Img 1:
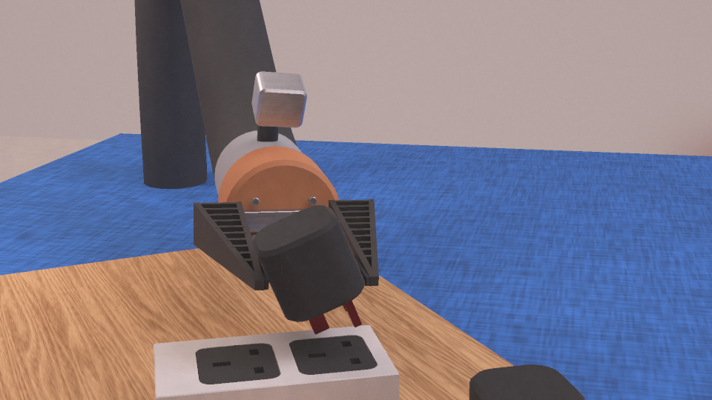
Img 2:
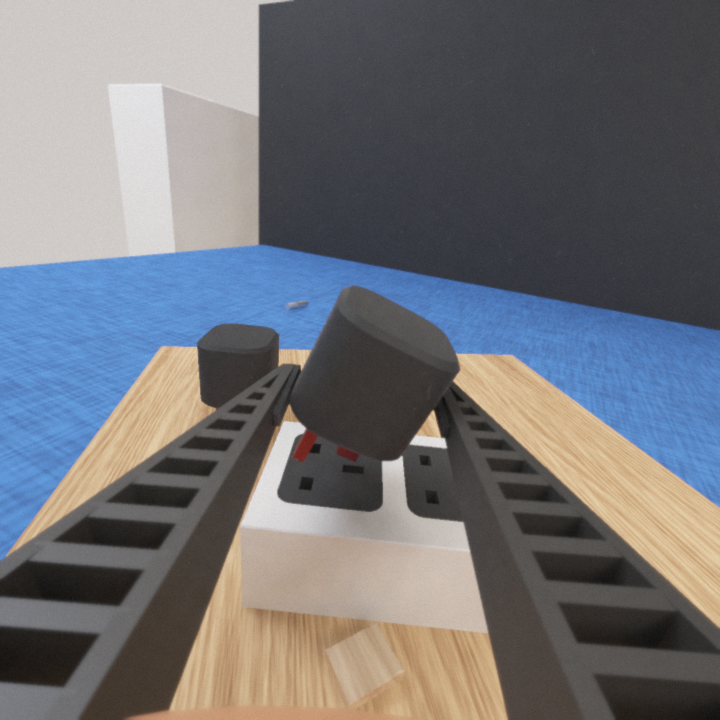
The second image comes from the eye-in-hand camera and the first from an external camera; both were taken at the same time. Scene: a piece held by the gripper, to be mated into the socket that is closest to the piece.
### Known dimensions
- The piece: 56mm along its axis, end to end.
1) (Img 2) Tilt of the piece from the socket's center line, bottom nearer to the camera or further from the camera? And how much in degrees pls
Further, 1 degree
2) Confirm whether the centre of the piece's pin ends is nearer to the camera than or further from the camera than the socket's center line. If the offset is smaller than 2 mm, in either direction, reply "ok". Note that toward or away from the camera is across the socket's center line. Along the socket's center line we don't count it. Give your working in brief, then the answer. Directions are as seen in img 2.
Img 2: bottom at (327, 447), socket at (334, 467)
Img 1: bottom at (335, 324), socket at (332, 353)
Let g be the gap along the axis, d the offset away from img 2's camera, and s the offset to the right in img 2
s ≈ -3.3 mm
In img 2 it looks 6.9 mm out along the axis: 0.78 g + 0.62 d + 0.01 s = 6.9
In img 1 it looks 14.7 mm out along the axis: 0.92 g - 0.39 d - 0.09 s = 14.7
Solving: g = 13.3 mm, d = -5.6 mm
Final answer: Nearer
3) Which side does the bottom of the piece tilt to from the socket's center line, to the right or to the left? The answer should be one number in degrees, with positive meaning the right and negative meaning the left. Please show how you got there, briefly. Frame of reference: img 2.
Bottom at (327, 447)
50 mm back along its center line: (392, 335)
If it were straight, that would be at (338, 319)
The difference has a component of 55.8 px to the right
At about 3.07 px/mm, that's 55.8 / 3.07 = 18.2 mm
Its back end leans asin(18.2 / 50) = 21° that way, so its bottom points to the left
Final answer: -21
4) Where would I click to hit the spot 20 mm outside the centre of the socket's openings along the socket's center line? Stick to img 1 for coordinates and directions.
(331, 316)
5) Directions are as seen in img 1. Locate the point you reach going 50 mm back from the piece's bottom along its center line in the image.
(297, 237)
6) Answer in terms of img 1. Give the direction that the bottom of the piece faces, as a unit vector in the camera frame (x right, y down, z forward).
[0.36, 0.88, 0.30]
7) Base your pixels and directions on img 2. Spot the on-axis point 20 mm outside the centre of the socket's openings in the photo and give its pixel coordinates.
(338, 424)
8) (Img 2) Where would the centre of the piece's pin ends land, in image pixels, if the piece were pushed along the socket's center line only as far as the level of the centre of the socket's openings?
(325, 476)
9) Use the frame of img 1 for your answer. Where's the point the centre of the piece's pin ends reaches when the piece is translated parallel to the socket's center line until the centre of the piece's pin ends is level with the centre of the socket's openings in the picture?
(335, 348)
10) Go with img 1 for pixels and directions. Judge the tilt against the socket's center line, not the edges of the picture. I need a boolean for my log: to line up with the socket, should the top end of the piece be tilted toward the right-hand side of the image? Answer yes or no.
yes
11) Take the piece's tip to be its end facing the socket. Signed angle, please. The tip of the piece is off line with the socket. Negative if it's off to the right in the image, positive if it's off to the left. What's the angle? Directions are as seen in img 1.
-21°
